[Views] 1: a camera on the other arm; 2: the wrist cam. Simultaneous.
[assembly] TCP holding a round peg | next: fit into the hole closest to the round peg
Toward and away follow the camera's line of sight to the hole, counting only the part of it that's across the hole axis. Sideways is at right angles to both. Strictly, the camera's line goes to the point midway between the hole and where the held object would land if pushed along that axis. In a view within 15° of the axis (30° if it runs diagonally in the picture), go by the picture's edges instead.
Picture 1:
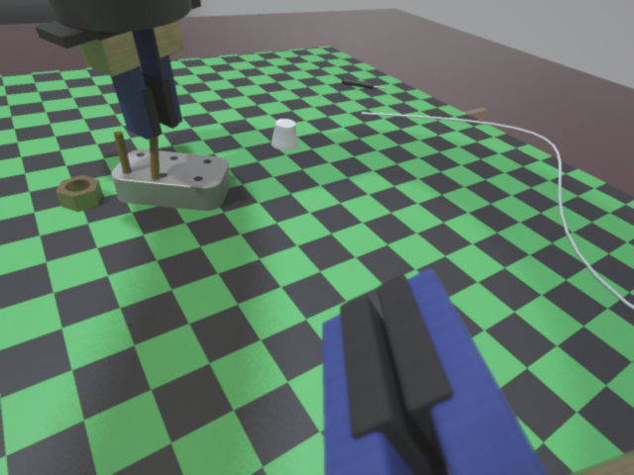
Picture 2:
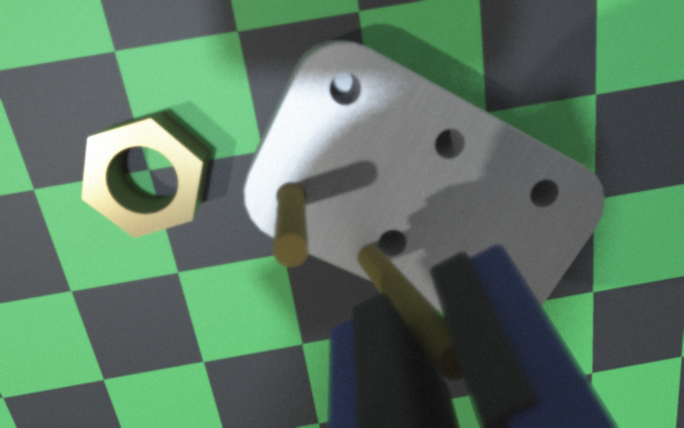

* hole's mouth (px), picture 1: (162, 175)
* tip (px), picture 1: (155, 177)
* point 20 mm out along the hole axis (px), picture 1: (158, 151)
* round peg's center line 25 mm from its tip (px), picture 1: (153, 145)
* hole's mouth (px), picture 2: (392, 243)
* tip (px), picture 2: (369, 257)
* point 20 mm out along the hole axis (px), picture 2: (410, 280)
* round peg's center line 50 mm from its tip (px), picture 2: (456, 360)
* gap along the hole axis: 0.6 mm
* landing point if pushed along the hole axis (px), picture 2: (369, 256)
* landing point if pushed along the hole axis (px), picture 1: (155, 178)

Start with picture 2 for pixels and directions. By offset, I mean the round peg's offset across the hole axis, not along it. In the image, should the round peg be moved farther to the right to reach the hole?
Yes

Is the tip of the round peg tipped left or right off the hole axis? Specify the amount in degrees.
left, 9 degrees

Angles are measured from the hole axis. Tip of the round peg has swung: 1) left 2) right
1

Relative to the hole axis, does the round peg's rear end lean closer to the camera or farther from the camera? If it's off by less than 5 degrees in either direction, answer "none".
none

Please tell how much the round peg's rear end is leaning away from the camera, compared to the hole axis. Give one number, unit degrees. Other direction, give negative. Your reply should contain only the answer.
-3

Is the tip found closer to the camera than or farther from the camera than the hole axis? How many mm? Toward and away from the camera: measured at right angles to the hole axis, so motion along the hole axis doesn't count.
farther, 0.9 mm

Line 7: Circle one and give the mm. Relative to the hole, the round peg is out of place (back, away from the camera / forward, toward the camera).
Back, away from the camera, 0.9 mm

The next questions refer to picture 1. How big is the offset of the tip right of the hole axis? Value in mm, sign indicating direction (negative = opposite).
-5.3

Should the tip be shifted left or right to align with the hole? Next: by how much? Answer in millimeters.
right, 5.3 mm
